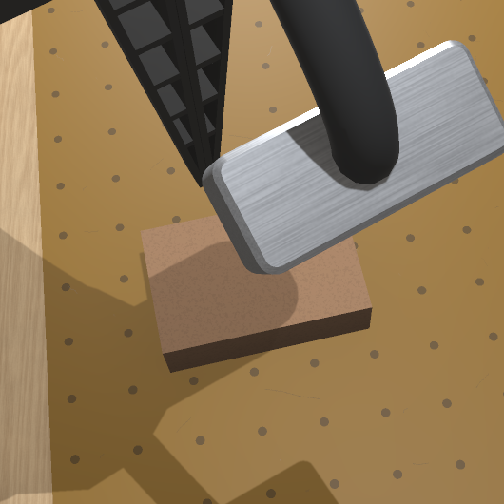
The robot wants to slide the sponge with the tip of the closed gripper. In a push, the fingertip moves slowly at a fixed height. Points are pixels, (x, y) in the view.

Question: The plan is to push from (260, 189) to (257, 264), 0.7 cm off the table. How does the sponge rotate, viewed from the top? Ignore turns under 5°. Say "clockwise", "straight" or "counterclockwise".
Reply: straight
